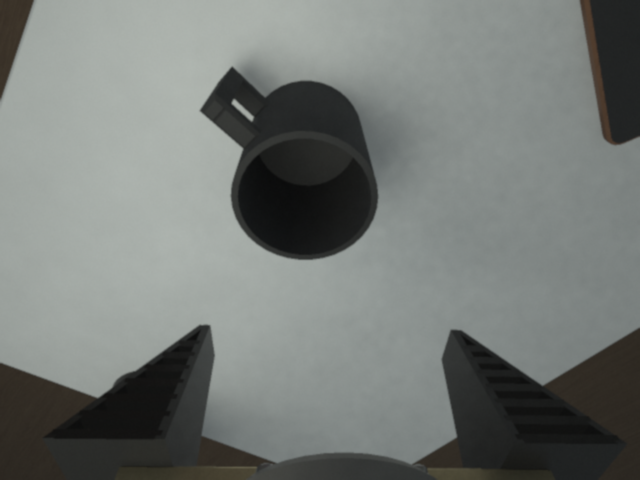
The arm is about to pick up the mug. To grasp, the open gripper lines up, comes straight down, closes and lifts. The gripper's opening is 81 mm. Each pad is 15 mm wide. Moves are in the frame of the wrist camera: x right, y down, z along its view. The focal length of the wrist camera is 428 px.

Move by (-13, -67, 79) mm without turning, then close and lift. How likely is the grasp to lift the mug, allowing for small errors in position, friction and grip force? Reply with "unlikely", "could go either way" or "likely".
could go either way

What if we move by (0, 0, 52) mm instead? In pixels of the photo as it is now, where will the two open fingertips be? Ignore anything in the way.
(240, 314) and (413, 317)

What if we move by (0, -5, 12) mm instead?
(220, 320) and (436, 325)

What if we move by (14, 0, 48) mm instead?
(270, 315) and (446, 319)

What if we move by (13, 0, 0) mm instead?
(250, 340) and (482, 344)
